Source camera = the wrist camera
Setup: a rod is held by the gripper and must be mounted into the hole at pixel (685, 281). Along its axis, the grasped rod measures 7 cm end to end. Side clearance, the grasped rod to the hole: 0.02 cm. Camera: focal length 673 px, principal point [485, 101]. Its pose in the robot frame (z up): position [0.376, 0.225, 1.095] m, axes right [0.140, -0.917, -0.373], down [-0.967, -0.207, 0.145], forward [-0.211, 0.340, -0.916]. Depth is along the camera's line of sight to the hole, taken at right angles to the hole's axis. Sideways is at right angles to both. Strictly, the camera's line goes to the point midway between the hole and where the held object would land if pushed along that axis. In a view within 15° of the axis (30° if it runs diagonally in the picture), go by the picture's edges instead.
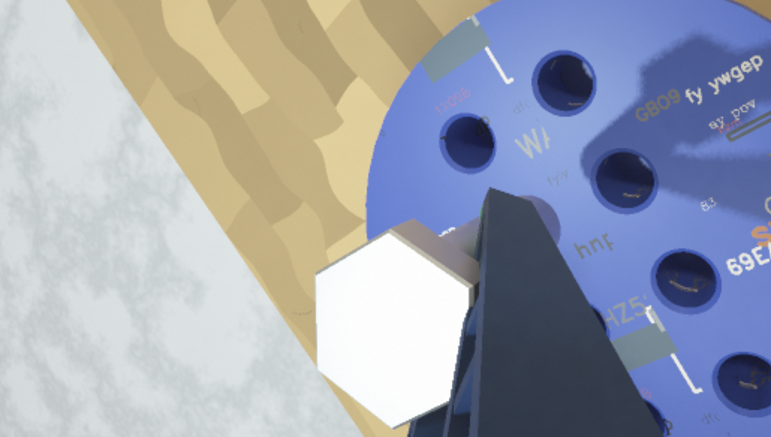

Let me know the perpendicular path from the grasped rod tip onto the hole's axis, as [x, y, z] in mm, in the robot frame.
[-17.9, -34.8, 0.0]
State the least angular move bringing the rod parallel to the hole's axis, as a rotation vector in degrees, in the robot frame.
[-2, -8, 0]
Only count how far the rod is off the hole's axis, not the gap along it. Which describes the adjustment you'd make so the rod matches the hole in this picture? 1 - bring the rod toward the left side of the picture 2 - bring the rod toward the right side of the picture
2
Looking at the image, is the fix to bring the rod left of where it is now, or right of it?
The fix is to bring it right.
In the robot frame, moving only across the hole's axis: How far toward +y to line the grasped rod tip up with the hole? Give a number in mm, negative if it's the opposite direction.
-35
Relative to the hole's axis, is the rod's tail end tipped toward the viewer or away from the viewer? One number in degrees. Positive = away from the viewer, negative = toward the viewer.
-8.0
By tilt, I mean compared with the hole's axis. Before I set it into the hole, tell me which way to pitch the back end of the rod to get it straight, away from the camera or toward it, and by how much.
Away from the camera by 8.0°
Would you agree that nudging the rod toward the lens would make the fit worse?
Yes
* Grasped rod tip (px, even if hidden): [529, 226]
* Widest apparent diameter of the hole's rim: 63 px
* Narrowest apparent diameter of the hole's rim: 54 px
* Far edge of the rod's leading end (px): [519, 247]
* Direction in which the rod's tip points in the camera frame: [0.32, -0.02, 0.95]
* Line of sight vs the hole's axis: 23.4°
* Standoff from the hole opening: 36 mm
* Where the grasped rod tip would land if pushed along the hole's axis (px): [570, 185]
